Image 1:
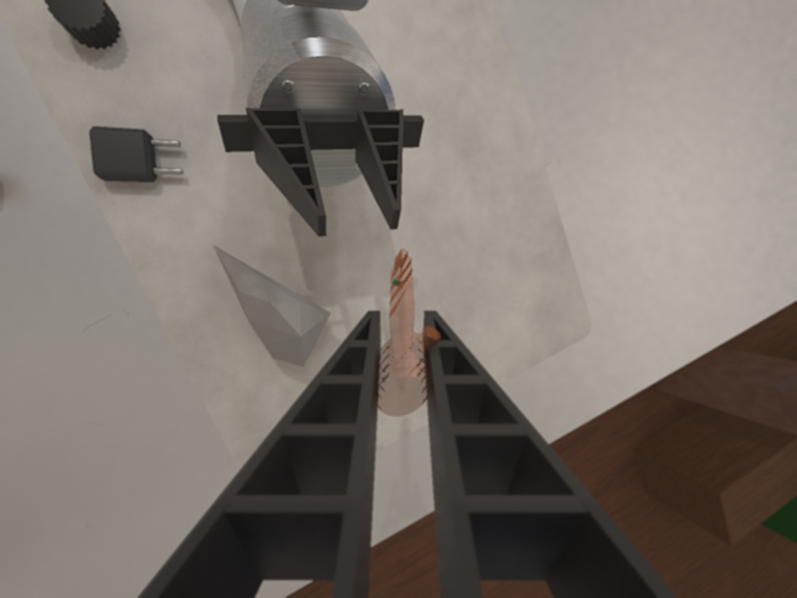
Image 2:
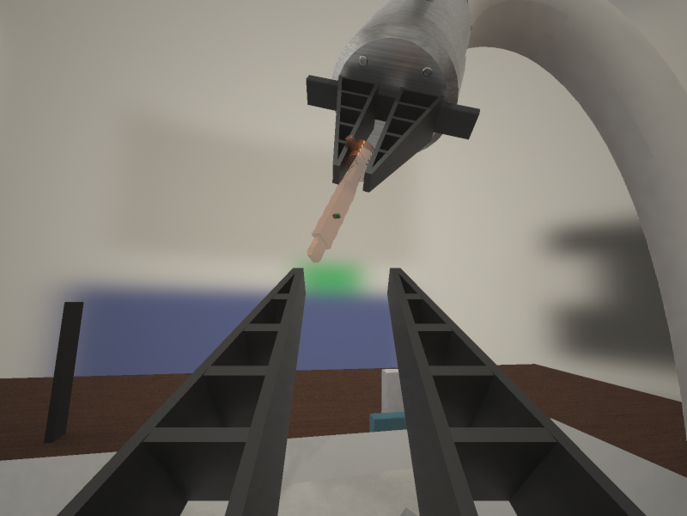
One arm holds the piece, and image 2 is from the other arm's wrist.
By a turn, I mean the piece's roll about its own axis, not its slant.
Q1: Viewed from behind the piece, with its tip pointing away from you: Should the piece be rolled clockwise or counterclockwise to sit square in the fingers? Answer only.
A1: counterclockwise

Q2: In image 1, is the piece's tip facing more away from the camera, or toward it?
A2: away

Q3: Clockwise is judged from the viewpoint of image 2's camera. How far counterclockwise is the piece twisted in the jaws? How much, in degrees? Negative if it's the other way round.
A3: 30

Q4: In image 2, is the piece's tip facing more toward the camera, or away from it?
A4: toward

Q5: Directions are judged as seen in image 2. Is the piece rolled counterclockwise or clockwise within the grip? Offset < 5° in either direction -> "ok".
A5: counterclockwise
